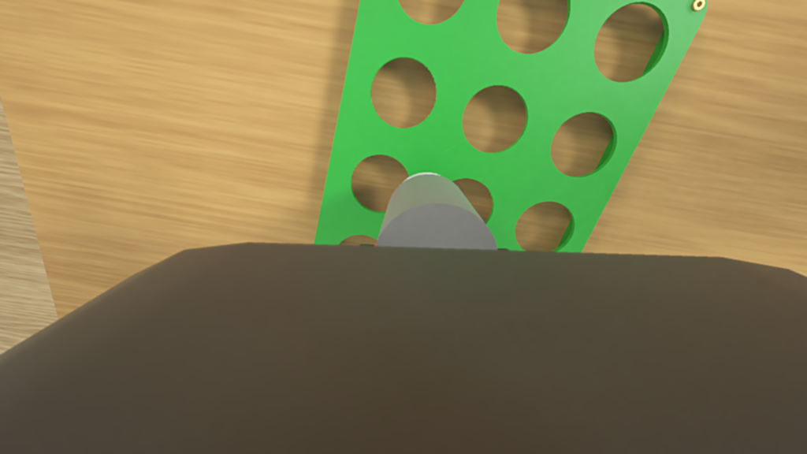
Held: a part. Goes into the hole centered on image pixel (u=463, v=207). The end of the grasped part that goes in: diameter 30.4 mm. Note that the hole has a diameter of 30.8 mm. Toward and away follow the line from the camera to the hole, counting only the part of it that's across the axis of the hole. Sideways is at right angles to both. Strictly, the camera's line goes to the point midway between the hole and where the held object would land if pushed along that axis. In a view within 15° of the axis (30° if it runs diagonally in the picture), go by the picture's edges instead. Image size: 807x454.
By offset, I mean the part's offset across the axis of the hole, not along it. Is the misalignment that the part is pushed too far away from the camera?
No
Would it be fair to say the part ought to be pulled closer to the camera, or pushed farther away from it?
pushed
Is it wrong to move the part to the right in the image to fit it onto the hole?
No
